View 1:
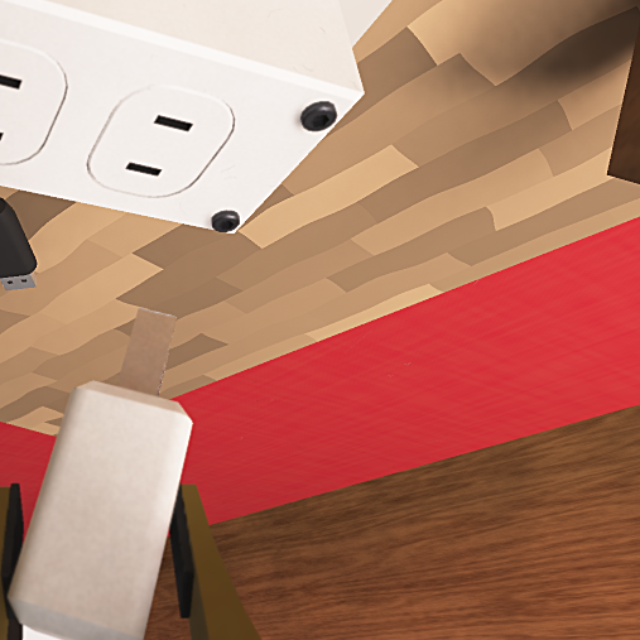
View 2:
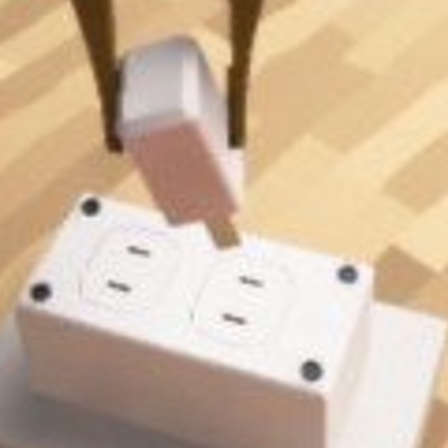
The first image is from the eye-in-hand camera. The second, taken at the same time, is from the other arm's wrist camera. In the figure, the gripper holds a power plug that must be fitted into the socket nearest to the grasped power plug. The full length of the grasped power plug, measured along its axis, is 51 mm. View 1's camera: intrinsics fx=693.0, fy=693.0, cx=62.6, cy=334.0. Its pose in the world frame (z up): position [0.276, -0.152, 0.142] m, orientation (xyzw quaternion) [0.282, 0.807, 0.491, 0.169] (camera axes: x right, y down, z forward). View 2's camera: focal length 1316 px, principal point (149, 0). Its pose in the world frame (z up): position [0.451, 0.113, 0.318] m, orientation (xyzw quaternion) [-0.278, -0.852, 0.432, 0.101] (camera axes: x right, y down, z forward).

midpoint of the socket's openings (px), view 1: (157, 147)
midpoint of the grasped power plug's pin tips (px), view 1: (154, 330)
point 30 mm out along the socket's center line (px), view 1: (170, 286)
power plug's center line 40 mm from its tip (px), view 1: (92, 565)
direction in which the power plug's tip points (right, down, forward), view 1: [0.29, -0.87, 0.40]
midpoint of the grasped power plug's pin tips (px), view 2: (229, 226)
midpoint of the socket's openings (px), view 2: (242, 300)
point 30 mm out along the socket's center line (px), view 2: (239, 218)
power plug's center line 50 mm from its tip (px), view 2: (154, 78)
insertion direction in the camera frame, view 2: [0.07, 0.79, 0.61]
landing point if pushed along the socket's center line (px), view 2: (234, 321)
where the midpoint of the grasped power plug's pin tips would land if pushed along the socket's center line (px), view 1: (143, 172)
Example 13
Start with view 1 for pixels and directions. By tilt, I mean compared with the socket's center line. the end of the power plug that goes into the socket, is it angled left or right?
right
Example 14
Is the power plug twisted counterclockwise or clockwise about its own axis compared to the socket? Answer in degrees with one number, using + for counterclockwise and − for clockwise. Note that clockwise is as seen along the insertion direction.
21
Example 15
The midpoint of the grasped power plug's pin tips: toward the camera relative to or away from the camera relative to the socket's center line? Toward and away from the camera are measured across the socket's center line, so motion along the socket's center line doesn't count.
away
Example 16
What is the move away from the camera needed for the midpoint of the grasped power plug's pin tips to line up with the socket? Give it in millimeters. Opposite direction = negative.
-6
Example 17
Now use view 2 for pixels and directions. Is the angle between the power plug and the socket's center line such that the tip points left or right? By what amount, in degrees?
right, 17°
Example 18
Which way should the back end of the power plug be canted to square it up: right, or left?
It should be canted right.
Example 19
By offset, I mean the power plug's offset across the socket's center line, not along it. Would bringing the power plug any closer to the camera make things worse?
Yes
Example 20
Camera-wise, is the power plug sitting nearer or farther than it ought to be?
nearer
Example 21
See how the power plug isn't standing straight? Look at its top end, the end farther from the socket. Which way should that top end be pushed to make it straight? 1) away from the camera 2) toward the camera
1
